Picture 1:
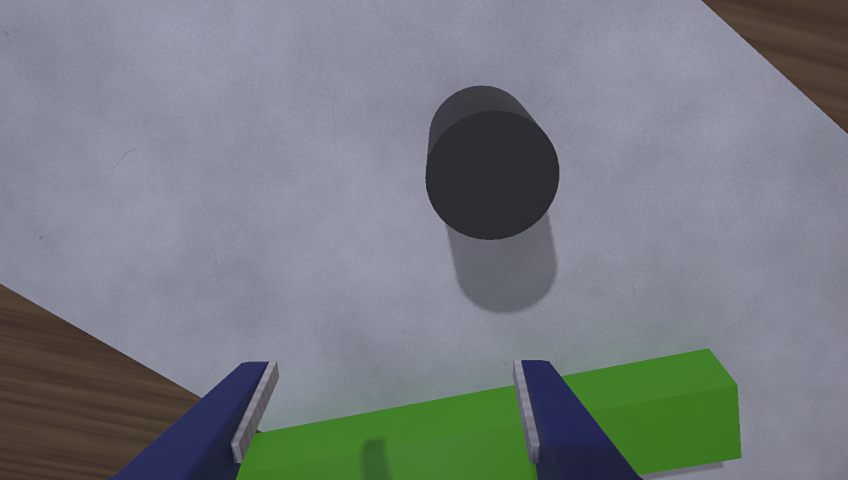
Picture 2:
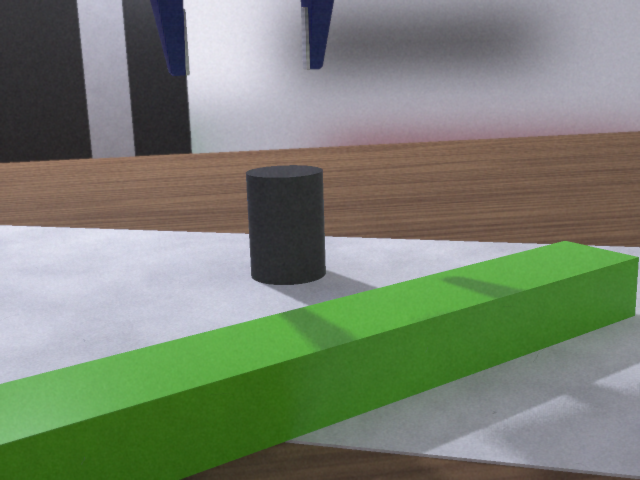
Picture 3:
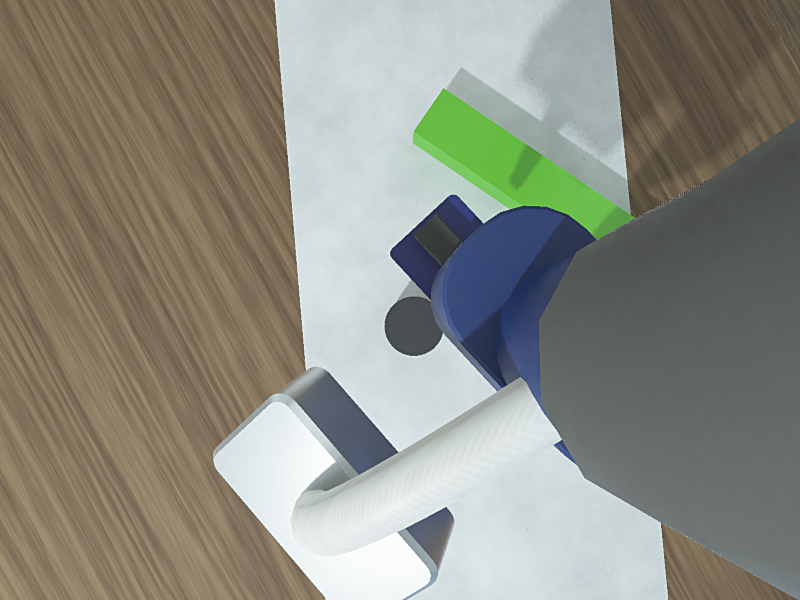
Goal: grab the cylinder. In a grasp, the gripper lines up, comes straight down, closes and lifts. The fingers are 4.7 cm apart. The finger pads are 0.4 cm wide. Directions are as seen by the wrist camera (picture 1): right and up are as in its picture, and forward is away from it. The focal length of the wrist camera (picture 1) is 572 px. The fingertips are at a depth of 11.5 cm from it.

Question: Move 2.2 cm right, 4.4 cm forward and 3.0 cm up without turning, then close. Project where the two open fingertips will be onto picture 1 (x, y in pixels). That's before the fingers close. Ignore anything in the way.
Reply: [397, 226] and [567, 223]

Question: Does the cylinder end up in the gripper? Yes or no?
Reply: No

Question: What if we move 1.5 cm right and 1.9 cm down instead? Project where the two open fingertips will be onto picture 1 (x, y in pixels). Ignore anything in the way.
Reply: [353, 463] and [588, 463]

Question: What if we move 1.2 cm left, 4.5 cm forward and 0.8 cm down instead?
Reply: [277, 361] and [445, 360]
